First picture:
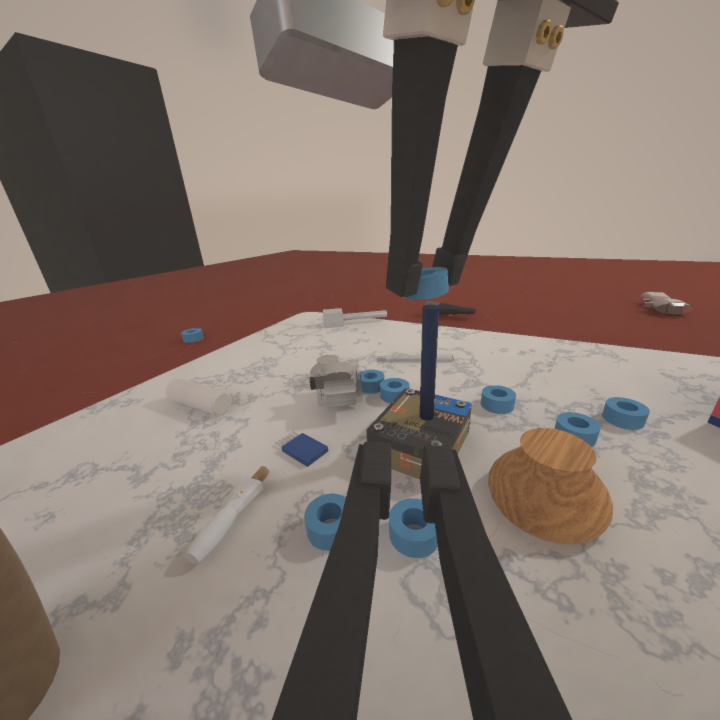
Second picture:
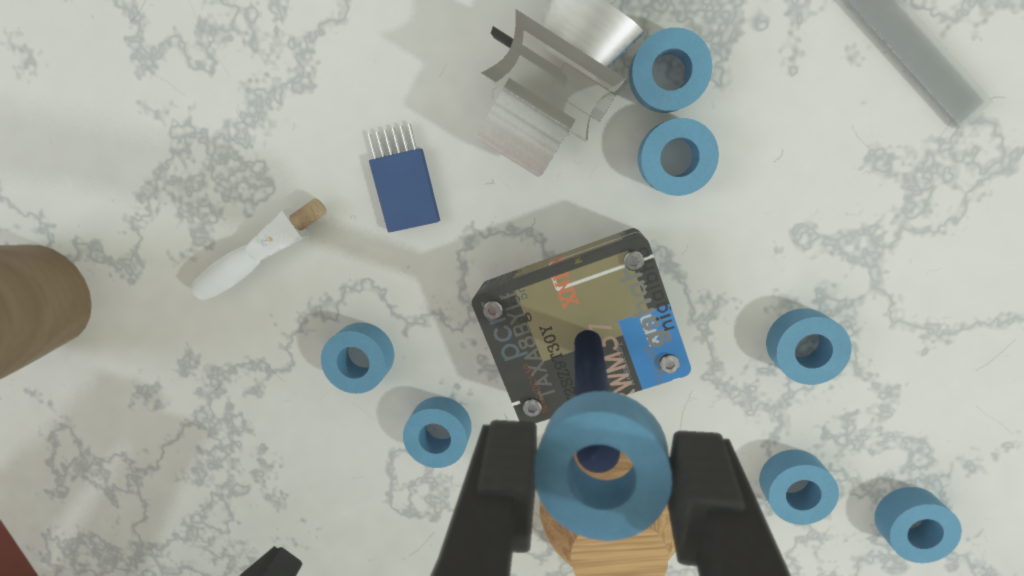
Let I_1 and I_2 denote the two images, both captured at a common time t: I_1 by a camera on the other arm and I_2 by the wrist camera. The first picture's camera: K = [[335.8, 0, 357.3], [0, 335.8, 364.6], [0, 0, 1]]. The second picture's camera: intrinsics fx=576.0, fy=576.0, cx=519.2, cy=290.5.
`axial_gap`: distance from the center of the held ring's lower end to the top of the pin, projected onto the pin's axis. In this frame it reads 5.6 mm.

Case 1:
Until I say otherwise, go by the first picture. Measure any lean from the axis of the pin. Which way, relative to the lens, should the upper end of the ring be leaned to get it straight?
Away from the lens

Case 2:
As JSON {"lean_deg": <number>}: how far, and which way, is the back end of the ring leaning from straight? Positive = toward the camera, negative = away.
{"lean_deg": 2}

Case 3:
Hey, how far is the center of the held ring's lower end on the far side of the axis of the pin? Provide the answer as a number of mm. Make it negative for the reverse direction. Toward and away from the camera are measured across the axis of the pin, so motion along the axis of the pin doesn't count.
+3.0

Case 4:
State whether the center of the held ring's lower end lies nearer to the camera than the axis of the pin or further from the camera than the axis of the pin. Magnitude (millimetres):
3.0 mm further

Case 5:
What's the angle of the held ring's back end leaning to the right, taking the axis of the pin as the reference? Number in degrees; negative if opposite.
-7

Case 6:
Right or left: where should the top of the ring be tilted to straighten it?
right
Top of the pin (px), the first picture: [430, 306]
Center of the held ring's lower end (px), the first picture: [426, 293]
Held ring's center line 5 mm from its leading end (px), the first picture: [424, 283]
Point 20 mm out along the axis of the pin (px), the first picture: [432, 263]
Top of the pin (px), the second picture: [598, 453]
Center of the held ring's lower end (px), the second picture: [604, 450]
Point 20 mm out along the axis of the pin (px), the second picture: [604, 522]
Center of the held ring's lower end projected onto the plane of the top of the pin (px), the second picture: [602, 434]
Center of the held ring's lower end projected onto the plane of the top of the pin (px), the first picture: [425, 305]

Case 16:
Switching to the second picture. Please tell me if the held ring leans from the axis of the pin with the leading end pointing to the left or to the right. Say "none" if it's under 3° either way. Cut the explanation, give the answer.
Right

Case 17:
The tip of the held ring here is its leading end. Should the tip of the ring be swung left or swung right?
It should be swung left.

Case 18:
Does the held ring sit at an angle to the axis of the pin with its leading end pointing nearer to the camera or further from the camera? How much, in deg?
5° further

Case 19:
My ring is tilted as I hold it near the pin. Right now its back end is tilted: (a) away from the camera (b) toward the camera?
b

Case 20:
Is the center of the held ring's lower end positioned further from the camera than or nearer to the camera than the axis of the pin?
Nearer

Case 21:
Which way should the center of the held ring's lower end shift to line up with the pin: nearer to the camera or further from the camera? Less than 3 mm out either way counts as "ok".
Further
